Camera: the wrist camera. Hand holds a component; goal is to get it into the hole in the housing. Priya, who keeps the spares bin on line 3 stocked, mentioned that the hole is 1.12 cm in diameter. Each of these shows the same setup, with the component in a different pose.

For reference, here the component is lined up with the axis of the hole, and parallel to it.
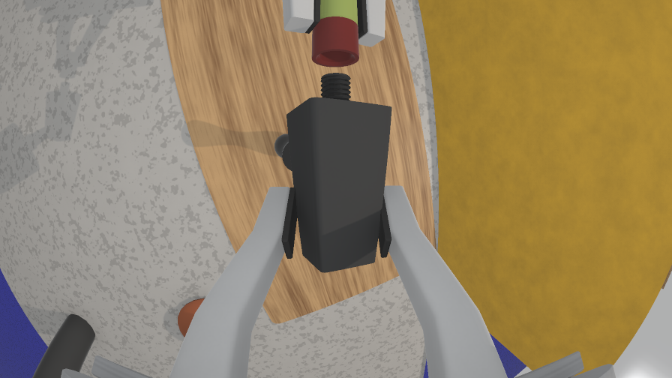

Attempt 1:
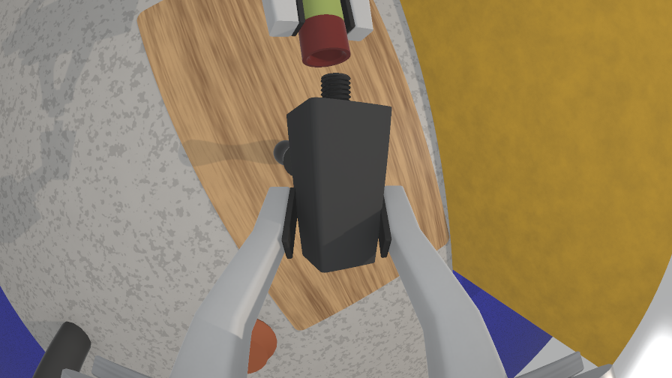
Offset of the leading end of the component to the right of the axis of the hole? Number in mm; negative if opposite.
2
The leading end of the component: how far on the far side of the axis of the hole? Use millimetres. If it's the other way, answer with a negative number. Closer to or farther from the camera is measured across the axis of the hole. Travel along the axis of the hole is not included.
3
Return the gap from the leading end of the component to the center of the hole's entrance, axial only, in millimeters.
6

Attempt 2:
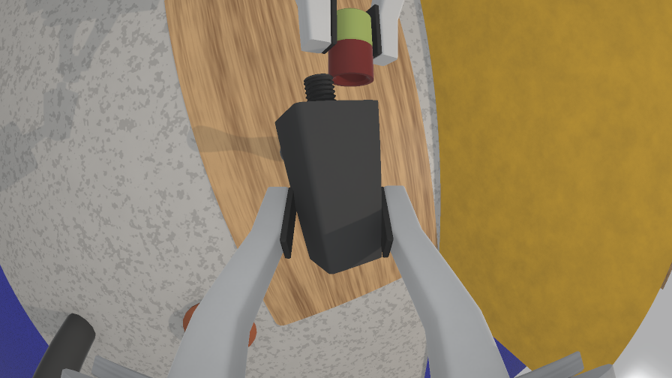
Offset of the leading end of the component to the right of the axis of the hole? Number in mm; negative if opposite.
-11
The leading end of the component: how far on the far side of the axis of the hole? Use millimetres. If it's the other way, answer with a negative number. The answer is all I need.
-5
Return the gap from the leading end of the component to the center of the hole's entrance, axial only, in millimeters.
1

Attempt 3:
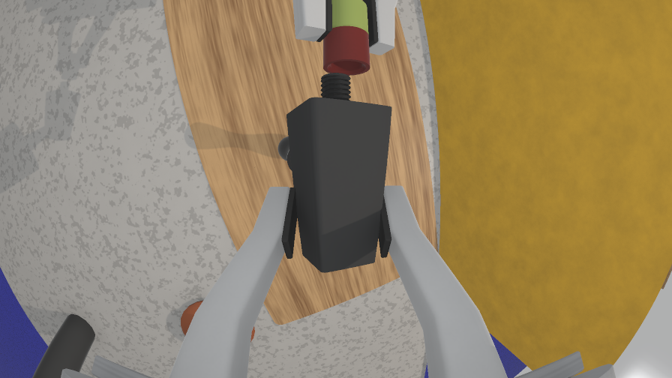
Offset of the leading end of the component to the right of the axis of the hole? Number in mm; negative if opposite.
-4
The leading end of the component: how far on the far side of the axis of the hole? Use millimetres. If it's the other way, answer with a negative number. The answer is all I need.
-2
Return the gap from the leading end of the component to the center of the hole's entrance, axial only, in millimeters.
4

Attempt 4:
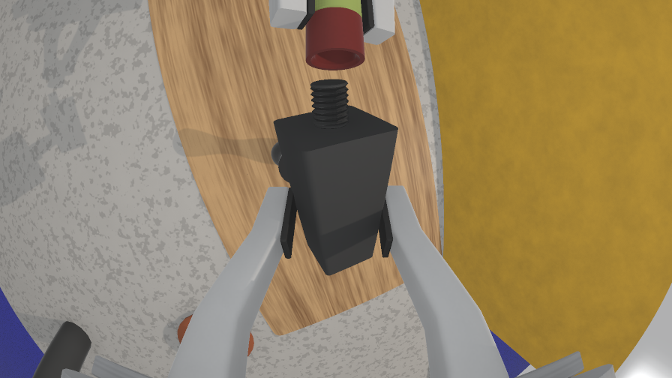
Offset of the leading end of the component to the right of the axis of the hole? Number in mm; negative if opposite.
-2
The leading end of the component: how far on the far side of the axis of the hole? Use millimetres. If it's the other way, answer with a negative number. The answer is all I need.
-2
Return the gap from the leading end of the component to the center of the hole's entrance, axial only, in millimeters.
7

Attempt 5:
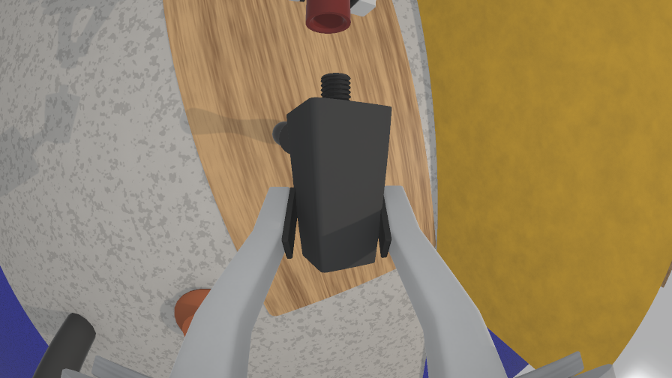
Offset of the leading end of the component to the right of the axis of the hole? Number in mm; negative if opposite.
2
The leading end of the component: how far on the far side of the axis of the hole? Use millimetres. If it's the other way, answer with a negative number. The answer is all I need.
0
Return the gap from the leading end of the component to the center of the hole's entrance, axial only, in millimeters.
21

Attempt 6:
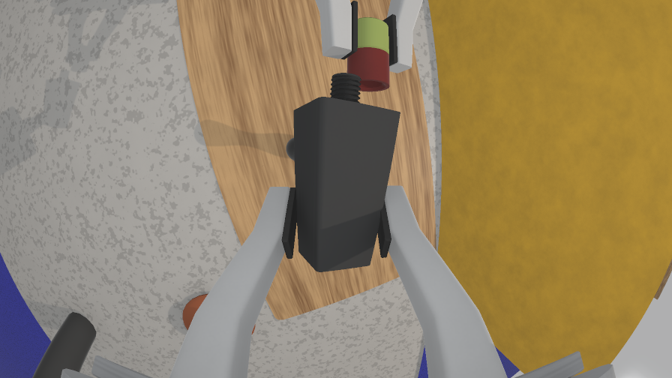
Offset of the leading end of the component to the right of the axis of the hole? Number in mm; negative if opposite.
-8
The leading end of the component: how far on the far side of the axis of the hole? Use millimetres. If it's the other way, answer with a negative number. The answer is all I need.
-12
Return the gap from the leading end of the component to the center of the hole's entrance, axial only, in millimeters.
1

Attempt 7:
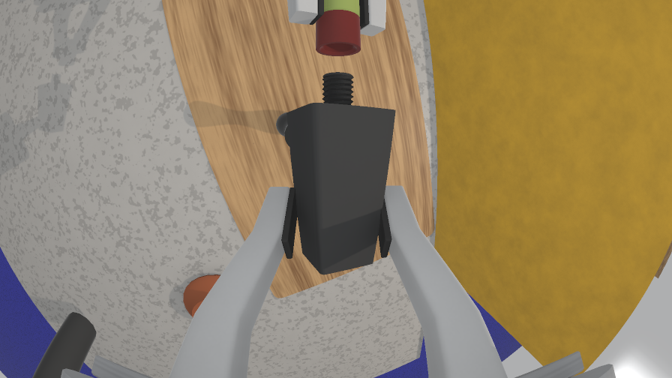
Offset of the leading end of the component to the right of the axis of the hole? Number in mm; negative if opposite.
0
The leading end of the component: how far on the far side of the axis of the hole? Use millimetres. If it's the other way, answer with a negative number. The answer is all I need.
-8
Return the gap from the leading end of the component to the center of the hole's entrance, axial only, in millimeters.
12
